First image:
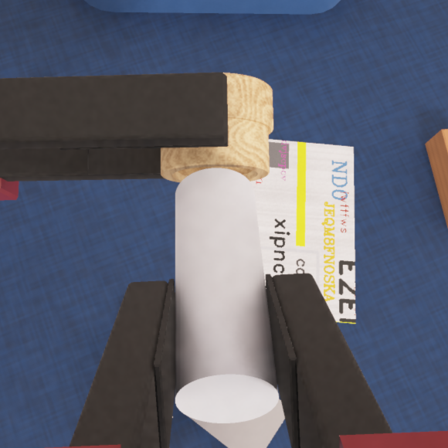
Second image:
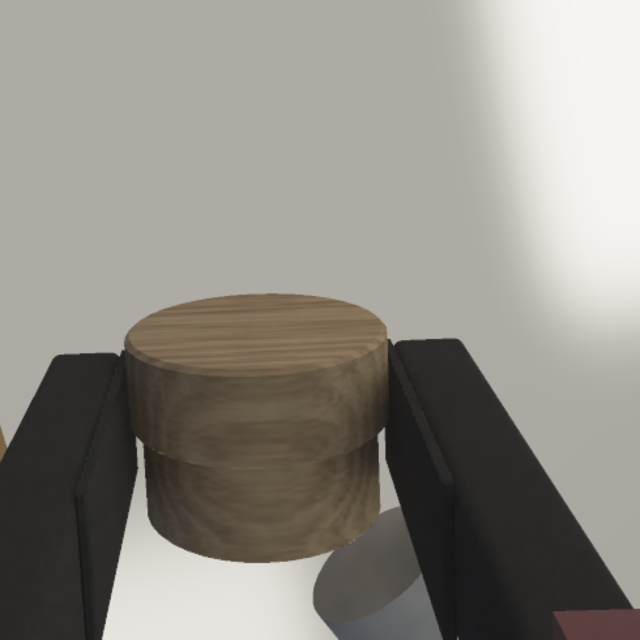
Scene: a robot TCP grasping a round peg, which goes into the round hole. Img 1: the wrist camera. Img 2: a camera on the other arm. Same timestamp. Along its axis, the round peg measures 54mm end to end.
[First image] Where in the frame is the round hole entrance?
[214, 175]
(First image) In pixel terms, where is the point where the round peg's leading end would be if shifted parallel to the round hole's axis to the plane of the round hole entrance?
[214, 164]
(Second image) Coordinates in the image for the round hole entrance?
[263, 506]
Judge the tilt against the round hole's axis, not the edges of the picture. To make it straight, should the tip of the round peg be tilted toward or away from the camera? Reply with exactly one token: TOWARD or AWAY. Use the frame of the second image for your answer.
AWAY
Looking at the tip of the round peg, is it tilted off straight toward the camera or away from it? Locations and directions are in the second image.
Toward
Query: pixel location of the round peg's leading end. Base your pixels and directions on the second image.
[375, 561]
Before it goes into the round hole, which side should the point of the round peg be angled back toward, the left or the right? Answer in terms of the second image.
It should be angled back toward the right.
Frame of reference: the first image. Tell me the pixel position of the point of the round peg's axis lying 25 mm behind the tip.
[219, 277]
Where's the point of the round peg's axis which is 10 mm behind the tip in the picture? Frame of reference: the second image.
[419, 616]
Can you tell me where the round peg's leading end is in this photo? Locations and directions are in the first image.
[214, 196]
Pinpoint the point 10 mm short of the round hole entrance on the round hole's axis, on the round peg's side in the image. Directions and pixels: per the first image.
[215, 211]
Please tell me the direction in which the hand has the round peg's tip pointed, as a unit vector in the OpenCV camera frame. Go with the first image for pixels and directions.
[-0.01, -0.70, 0.72]
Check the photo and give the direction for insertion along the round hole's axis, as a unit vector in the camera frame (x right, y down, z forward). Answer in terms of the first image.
[-0.01, -0.98, 0.20]
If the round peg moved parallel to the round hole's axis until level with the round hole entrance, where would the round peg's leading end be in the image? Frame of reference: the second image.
[373, 502]
